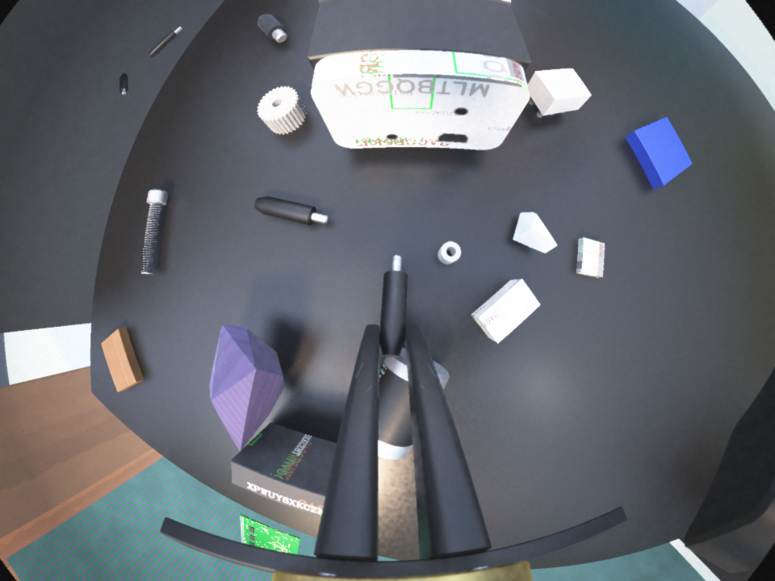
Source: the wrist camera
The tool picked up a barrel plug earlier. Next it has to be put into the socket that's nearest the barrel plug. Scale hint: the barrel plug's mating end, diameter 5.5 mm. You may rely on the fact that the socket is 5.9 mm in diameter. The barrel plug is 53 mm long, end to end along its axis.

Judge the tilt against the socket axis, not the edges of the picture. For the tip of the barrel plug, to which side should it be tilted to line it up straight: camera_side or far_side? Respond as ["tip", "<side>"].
["tip", "camera_side"]
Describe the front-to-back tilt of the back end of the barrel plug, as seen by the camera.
Leaning toward the camera
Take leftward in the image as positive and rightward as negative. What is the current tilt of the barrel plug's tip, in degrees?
-2.4°
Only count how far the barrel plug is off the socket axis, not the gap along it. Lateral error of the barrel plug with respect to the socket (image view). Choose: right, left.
Right
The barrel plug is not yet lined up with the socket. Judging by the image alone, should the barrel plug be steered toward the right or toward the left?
Toward the left
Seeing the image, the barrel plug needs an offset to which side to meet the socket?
The left
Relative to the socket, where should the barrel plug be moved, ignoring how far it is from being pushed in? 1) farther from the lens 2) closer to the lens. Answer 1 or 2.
2
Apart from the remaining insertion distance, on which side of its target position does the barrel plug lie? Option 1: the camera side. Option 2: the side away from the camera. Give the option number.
2
